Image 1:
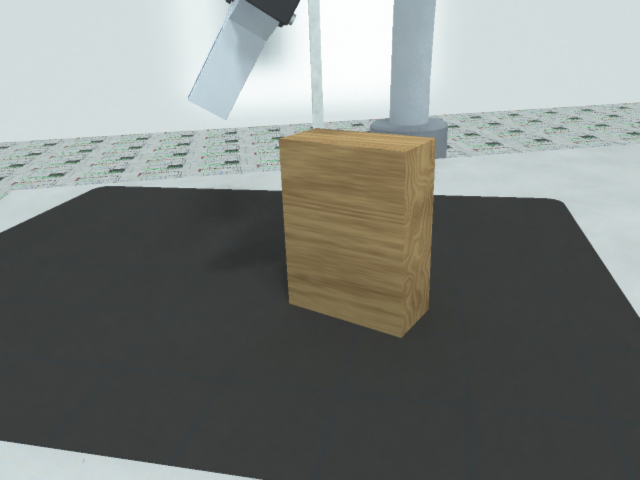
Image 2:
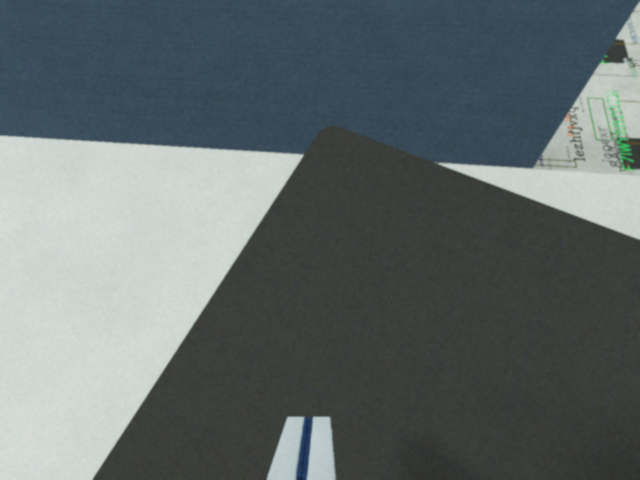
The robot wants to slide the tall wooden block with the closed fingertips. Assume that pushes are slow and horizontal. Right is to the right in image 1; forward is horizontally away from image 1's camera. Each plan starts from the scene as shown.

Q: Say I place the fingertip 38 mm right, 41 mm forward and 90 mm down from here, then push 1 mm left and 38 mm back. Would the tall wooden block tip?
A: No.

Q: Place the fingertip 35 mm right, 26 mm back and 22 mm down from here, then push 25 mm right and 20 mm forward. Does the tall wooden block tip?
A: Yes

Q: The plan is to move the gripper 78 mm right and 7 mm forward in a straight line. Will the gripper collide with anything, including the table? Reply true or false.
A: false

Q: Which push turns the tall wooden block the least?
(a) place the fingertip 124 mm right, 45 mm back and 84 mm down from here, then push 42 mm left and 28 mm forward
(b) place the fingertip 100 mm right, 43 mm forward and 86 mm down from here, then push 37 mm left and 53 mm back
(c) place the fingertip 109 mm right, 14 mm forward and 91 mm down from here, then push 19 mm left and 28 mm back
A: (a)

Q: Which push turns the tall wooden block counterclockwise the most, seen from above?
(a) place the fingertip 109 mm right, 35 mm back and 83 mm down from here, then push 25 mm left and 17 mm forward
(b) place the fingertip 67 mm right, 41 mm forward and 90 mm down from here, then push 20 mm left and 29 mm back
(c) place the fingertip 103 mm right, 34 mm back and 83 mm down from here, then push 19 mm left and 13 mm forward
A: (b)

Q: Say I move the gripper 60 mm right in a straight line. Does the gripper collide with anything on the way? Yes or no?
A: No

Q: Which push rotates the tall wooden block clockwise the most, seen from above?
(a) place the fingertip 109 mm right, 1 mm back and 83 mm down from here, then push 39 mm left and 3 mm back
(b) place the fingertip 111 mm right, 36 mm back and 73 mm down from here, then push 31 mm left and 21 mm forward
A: (a)

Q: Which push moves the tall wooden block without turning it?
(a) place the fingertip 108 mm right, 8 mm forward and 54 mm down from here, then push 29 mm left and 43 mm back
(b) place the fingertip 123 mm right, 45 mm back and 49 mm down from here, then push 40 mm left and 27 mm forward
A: (b)

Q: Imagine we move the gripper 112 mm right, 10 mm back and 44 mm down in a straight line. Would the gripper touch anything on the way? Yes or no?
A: Yes
